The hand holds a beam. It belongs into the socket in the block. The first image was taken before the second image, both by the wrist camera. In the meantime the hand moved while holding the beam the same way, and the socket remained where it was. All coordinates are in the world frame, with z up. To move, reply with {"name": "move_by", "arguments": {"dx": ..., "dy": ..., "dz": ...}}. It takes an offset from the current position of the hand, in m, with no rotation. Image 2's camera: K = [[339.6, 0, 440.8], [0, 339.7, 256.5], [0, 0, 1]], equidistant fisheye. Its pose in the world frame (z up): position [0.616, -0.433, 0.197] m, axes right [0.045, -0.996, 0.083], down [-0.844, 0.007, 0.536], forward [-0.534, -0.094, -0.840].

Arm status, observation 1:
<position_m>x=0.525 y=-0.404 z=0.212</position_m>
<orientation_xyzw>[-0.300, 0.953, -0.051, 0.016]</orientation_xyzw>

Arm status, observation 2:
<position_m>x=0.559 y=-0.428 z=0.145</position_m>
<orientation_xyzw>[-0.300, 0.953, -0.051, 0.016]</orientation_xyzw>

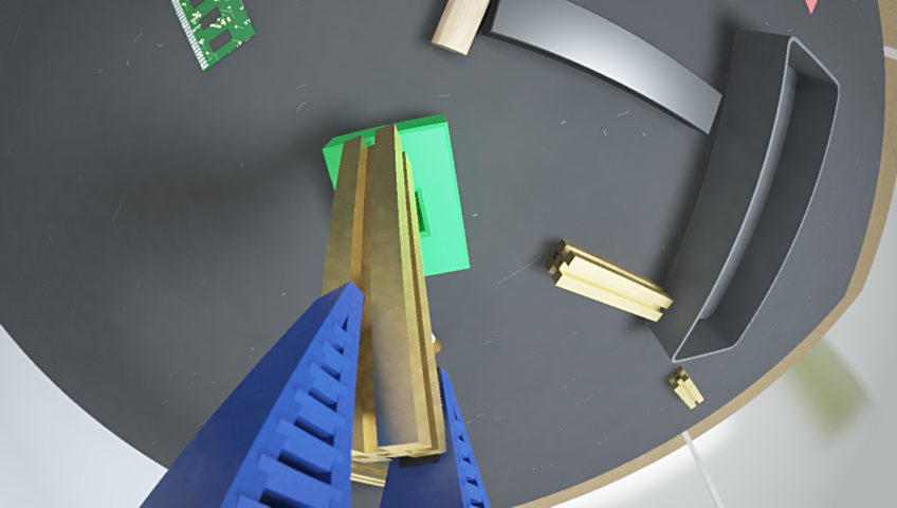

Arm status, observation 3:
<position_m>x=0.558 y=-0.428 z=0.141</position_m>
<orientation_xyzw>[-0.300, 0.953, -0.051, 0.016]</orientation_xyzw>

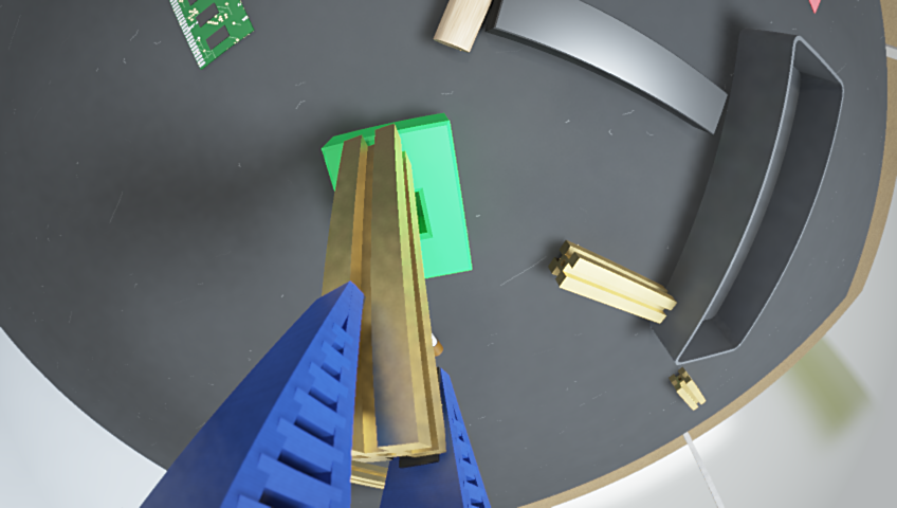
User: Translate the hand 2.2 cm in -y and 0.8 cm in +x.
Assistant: {"name": "move_by", "arguments": {"dx": 0.008, "dy": -0.022, "dz": 0.000}}
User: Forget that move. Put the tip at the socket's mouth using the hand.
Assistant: {"name": "move_by", "arguments": {"dx": -0.031, "dy": -0.008, "dz": -0.005}}
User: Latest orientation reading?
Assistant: [-0.300, 0.953, -0.051, 0.016]
